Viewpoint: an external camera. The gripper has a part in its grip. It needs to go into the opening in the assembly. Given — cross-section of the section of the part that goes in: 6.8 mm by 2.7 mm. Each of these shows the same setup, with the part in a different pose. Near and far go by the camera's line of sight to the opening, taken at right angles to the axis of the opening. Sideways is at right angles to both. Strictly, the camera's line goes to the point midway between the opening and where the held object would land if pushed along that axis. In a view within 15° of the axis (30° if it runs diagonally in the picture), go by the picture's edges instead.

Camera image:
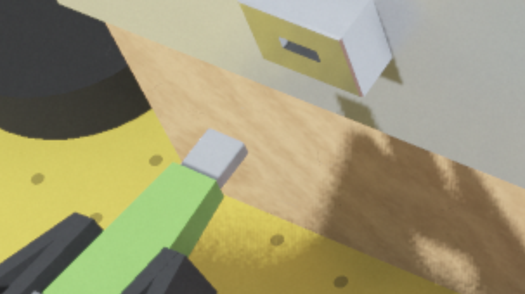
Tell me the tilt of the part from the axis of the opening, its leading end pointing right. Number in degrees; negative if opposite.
+1
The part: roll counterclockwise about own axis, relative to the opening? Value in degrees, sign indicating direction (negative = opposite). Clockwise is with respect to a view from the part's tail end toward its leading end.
0
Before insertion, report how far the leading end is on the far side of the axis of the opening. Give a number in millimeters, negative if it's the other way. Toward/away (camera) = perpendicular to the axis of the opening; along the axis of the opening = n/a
+6.2
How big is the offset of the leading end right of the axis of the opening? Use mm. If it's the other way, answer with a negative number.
-0.4
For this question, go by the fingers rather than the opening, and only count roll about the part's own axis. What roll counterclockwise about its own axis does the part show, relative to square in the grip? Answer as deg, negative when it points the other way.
-17
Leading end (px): (229, 140)
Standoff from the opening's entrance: 16.3 mm

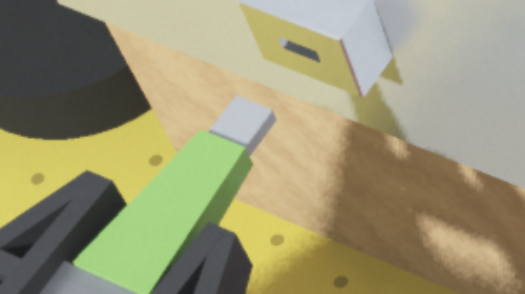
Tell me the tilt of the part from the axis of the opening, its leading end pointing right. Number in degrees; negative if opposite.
0
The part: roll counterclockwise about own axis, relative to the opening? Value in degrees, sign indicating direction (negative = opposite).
0
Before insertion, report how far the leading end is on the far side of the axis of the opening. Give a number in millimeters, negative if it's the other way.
0.0
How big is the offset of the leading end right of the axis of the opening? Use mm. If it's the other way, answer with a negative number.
0.0
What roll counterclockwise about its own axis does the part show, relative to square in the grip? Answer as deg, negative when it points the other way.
0
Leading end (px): (256, 107)
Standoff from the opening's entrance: 11.9 mm

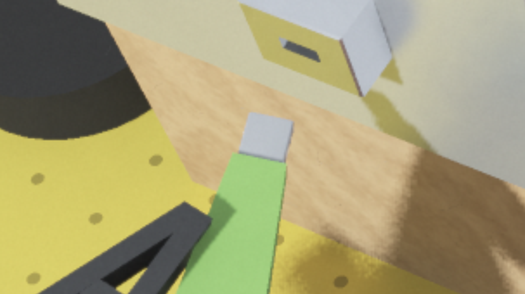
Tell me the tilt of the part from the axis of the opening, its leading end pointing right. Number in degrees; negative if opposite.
-18
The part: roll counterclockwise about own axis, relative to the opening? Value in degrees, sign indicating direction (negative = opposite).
-17
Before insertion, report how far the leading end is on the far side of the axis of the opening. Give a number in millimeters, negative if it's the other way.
+2.6
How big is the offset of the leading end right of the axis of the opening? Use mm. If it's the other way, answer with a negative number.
+2.9
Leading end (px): (271, 120)
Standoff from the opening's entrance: 11.1 mm

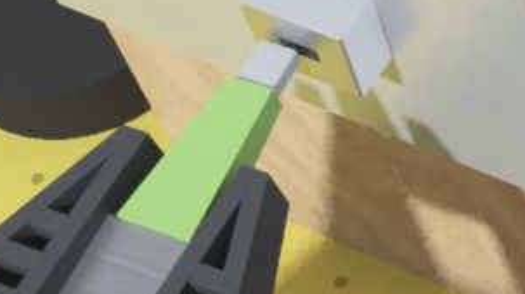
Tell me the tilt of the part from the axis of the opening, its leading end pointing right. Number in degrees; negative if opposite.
-5
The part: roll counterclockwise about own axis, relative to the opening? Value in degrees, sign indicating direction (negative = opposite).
+3
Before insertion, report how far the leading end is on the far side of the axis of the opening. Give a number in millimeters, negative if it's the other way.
+2.2
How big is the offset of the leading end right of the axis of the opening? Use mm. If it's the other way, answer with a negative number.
-2.2
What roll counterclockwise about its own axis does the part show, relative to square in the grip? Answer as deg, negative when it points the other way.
0
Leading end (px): (281, 49)
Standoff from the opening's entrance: 0.8 mm

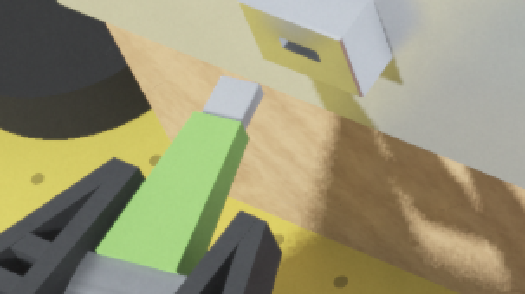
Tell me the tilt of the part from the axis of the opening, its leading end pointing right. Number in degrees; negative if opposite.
-8
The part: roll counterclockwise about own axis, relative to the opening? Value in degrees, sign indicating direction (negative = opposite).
0
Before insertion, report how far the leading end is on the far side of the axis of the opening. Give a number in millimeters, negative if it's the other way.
+9.8
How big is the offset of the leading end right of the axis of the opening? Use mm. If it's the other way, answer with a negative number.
-3.6
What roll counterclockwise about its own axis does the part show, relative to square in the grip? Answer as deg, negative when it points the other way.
0
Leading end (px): (243, 84)
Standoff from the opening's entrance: 6.0 mm

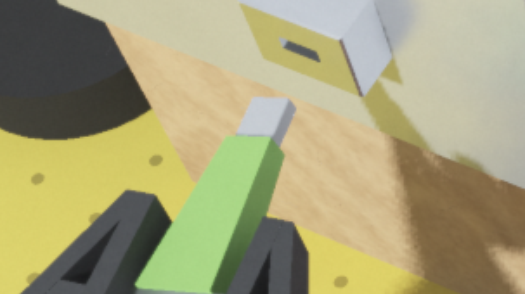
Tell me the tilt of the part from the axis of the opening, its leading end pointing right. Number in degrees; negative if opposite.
-10
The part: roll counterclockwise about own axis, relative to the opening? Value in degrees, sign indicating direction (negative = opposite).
+14
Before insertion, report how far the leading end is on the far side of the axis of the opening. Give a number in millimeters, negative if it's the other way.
+1.0
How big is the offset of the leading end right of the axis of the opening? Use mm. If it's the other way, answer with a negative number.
+1.7
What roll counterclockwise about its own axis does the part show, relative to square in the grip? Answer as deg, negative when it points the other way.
+14
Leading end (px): (275, 102)
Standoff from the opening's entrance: 9.1 mm

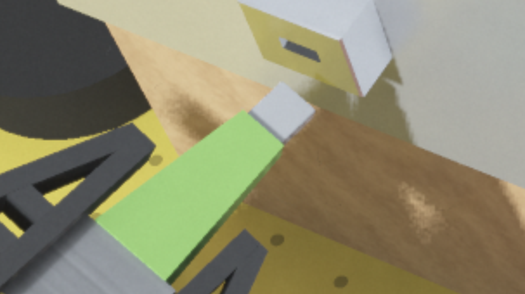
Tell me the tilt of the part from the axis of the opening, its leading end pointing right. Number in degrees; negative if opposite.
+9
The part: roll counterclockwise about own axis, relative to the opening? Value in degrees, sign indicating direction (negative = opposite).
-25
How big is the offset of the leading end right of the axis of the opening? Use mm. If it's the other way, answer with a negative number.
+4.1
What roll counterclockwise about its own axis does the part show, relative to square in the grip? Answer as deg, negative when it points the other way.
+8
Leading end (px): (298, 99)
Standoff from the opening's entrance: 7.1 mm

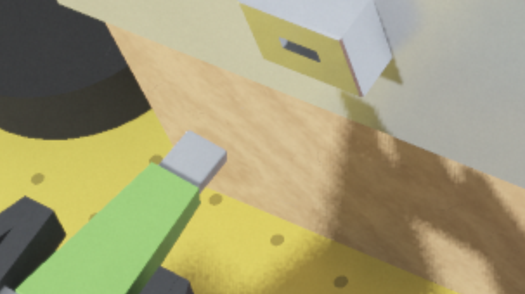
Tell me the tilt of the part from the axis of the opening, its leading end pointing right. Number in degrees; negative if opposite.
+2
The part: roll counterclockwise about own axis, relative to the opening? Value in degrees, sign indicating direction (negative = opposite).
-14
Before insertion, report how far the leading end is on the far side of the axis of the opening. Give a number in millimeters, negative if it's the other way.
+1.6
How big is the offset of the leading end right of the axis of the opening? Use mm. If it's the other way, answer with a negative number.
-2.3
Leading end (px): (208, 144)
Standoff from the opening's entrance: 20.7 mm
